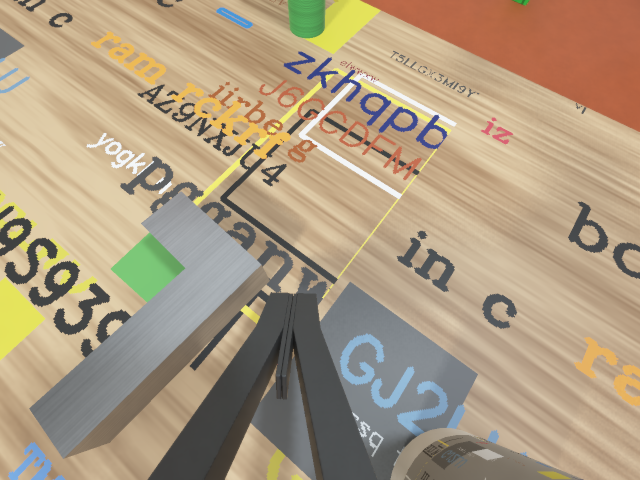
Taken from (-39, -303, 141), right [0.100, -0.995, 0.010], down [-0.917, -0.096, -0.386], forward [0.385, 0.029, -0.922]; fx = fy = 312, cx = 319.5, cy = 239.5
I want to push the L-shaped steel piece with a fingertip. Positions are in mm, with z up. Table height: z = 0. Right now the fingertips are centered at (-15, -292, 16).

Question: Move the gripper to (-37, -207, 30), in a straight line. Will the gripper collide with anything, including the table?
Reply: Yes
